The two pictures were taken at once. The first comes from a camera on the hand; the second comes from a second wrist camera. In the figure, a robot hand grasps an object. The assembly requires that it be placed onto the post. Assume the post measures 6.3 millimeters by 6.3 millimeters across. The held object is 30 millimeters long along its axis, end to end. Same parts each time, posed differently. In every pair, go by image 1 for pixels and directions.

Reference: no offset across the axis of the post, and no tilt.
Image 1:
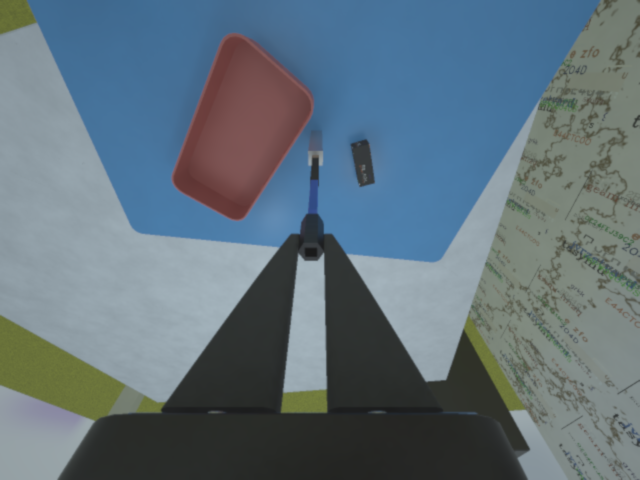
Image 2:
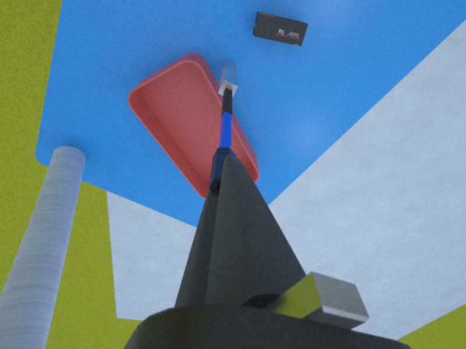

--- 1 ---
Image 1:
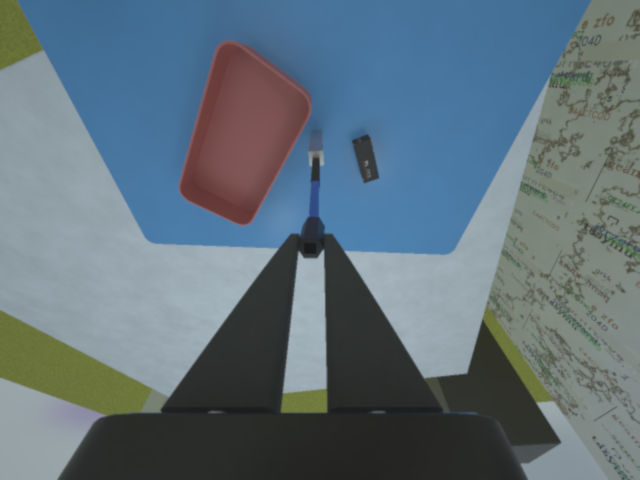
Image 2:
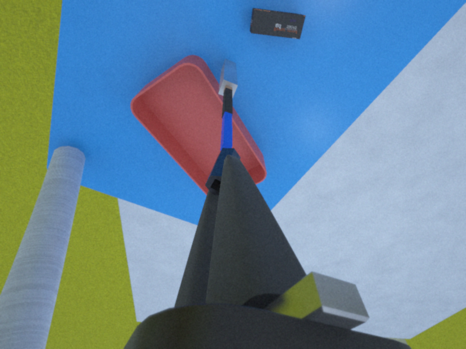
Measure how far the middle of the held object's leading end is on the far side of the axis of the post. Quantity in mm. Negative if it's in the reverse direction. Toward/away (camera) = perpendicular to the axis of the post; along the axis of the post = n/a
2
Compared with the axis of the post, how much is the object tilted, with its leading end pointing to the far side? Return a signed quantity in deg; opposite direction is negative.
10.3
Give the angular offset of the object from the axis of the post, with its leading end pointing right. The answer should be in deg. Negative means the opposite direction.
2.6
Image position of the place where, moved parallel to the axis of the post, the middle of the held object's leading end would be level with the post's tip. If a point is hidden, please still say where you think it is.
(314, 218)
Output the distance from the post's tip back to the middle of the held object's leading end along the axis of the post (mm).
9

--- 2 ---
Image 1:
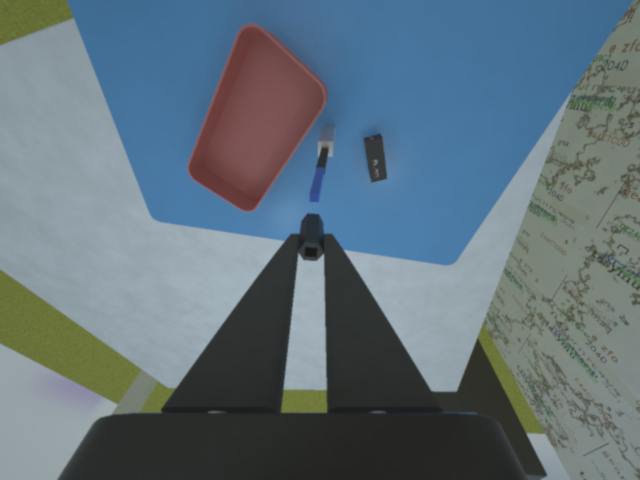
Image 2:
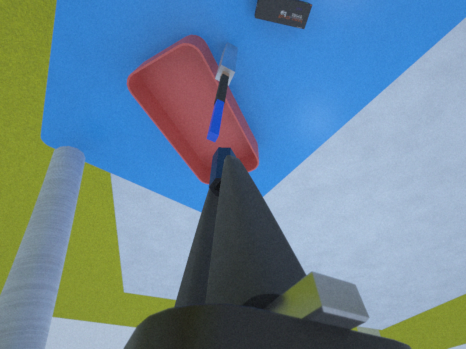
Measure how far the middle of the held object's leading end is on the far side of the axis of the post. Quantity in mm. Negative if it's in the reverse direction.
9
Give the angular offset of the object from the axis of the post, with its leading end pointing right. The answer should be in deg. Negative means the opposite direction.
-4.6
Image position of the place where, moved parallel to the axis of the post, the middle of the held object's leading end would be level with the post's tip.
(314, 210)
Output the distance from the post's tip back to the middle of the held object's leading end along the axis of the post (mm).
15

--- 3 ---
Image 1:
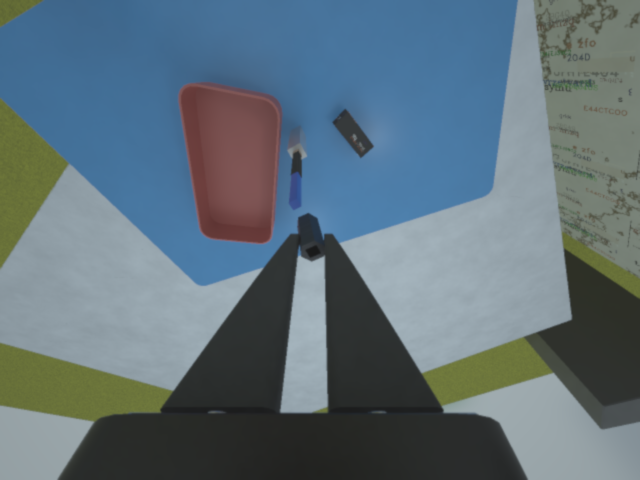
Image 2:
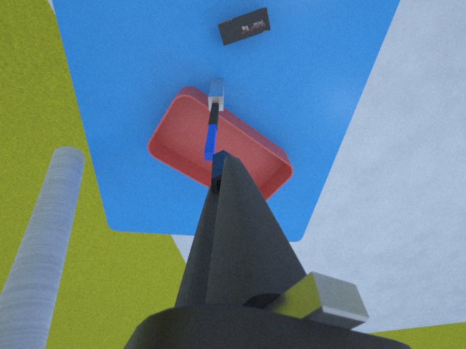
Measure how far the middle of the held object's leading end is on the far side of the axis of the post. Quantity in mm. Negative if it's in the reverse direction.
6
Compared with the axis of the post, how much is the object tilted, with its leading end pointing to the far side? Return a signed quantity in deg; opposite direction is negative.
0.8
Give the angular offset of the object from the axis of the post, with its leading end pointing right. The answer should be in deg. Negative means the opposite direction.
-4.7
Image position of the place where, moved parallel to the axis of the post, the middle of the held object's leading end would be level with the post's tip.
(306, 213)
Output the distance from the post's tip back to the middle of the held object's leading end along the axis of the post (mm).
11

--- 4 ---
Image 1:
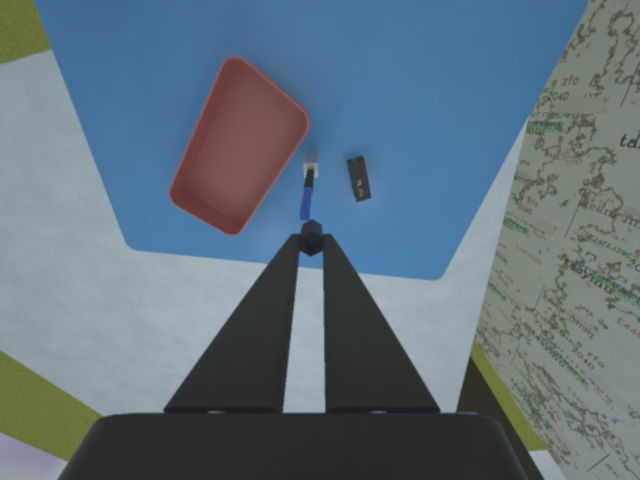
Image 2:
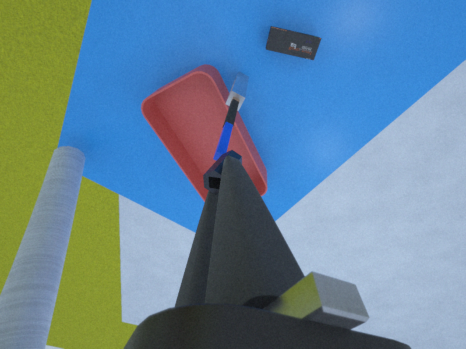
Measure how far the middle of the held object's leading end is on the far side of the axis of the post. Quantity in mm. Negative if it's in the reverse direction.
7
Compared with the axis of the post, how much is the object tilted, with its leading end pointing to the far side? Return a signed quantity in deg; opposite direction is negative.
13.8
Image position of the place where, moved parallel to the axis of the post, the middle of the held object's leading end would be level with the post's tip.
(312, 226)
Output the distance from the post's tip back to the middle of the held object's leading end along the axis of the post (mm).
4

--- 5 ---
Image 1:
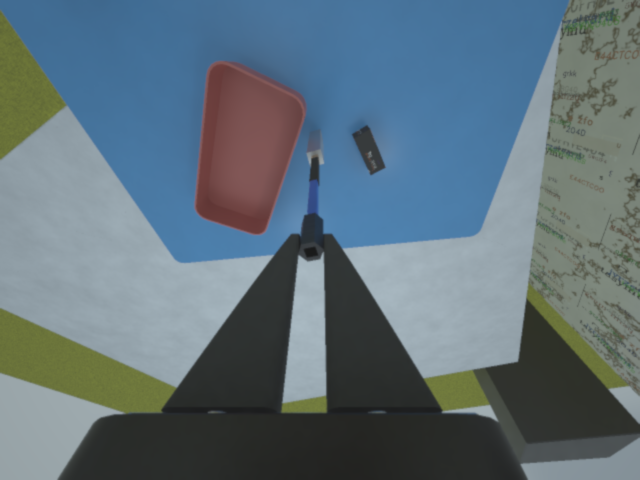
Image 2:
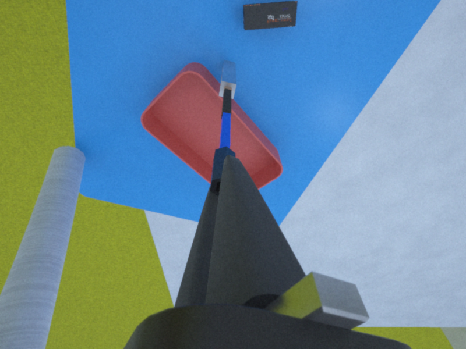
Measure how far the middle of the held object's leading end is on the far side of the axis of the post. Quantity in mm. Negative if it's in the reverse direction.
0
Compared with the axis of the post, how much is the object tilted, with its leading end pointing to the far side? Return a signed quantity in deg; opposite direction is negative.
0.0
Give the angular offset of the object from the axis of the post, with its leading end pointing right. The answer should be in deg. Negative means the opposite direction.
0.0
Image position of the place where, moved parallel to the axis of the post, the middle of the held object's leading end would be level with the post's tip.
(312, 214)
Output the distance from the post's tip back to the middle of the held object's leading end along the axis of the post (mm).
9
